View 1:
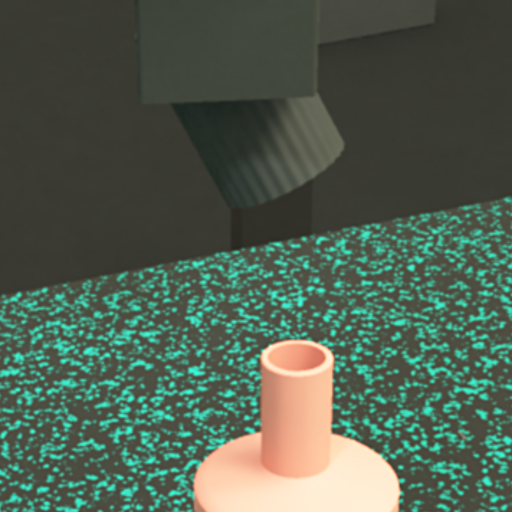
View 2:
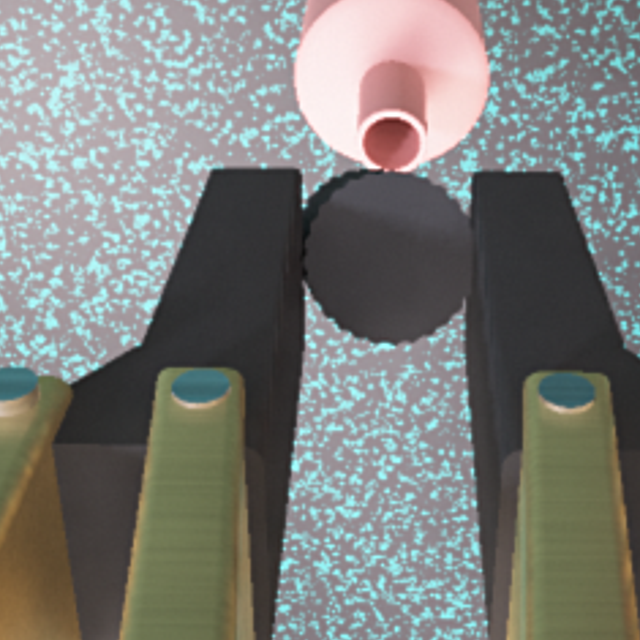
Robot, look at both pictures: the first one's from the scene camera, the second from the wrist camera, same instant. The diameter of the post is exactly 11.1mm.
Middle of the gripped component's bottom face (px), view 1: x=284, y=174
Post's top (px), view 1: x=296, y=357
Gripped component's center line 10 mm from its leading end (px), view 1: x=253, y=116
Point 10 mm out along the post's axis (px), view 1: x=297, y=302
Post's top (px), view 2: x=391, y=143
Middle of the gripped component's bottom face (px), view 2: x=366, y=240
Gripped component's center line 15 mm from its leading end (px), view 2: x=378, y=248
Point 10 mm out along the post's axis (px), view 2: x=391, y=173
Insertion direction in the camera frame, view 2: [0.00, -0.48, 0.88]
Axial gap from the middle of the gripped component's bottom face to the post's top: 33.5 mm
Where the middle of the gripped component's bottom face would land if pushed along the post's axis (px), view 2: x=370, y=129
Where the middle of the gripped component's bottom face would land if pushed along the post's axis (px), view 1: x=282, y=367
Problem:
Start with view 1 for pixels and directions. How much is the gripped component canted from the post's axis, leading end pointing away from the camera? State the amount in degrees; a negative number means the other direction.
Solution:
-6
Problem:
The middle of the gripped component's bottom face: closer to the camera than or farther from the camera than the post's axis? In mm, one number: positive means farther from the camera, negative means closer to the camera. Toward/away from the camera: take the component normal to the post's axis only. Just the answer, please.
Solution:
-3.3
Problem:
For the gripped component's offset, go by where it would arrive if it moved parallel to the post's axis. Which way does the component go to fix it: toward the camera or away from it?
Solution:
Away from the camera, 3.3 mm.
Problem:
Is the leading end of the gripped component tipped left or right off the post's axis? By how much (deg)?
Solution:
27° right
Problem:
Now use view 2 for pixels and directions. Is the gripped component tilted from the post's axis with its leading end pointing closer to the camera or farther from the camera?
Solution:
Farther
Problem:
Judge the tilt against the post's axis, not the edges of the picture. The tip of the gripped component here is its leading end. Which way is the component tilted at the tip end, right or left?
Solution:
Left
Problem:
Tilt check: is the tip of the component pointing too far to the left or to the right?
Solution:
left
